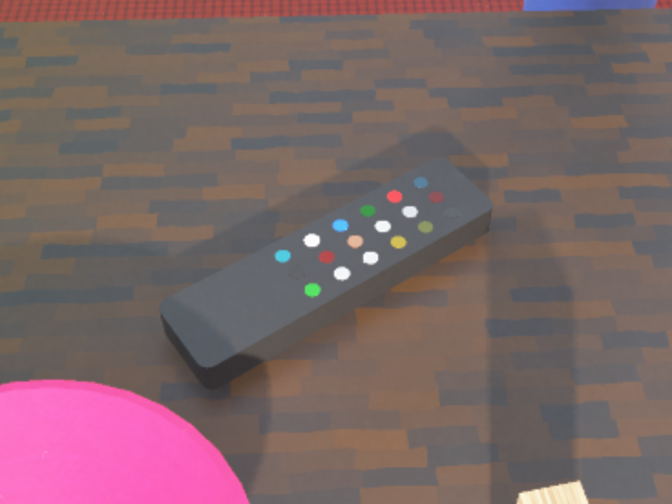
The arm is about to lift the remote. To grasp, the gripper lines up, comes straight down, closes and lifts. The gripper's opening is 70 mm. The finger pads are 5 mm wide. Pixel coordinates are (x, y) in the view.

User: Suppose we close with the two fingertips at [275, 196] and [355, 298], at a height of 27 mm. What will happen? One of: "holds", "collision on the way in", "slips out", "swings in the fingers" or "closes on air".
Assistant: closes on air
